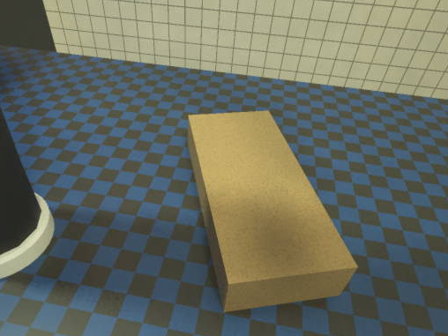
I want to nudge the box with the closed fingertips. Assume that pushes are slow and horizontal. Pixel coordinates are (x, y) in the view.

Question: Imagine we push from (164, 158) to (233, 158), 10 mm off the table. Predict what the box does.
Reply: It slides, and turns clockwise by about 25° (seen from above).
